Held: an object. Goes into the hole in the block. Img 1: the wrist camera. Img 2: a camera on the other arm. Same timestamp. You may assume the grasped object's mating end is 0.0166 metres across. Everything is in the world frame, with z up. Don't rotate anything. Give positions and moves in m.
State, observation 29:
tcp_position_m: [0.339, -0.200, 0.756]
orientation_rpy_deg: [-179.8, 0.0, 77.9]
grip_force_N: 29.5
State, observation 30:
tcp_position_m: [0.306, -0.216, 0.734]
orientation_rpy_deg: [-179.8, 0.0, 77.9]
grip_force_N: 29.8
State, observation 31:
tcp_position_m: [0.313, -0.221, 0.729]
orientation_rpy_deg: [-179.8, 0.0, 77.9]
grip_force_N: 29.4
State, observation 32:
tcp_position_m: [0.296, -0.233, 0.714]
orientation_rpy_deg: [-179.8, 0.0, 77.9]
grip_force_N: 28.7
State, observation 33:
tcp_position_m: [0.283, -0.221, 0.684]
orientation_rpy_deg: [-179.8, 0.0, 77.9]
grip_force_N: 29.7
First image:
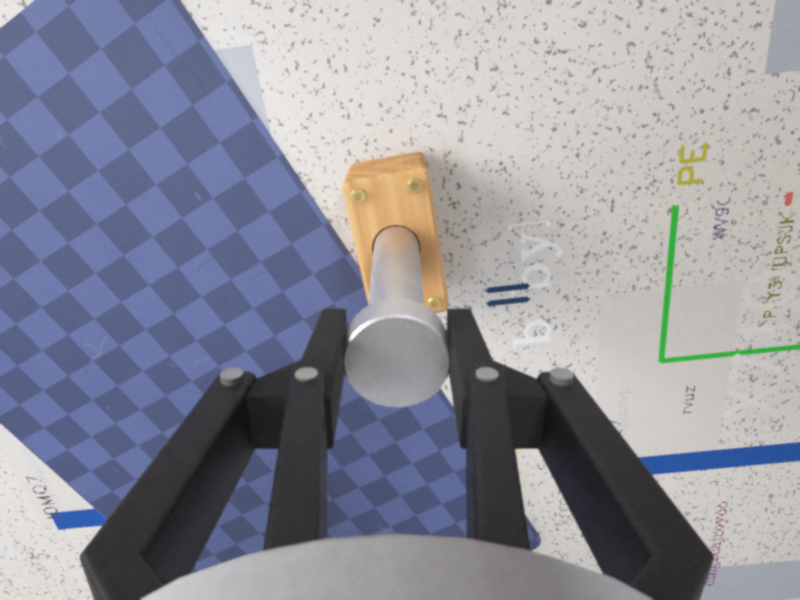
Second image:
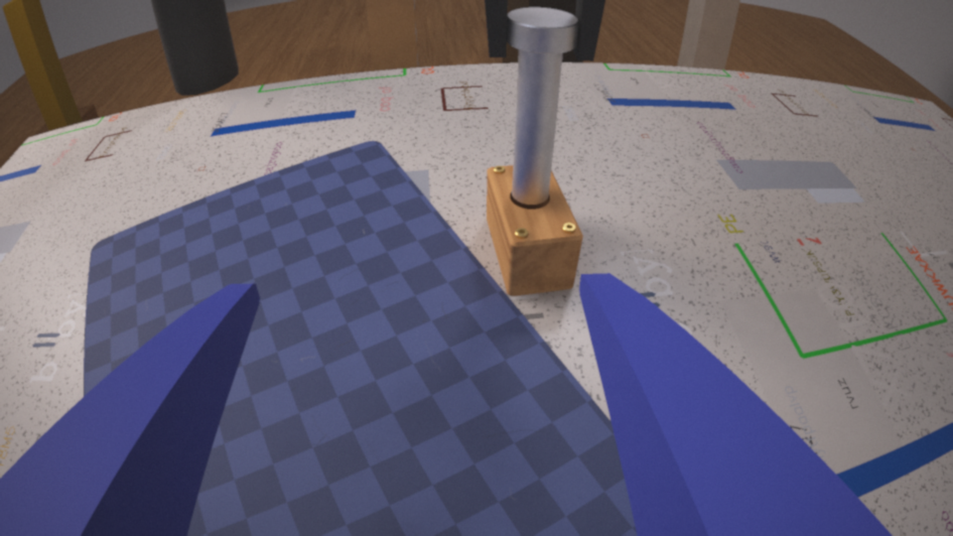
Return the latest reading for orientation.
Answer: [-179.8, 0.0, 77.9]
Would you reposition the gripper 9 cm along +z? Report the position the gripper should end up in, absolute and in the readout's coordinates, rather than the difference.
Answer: [0.283, -0.221, 0.774]
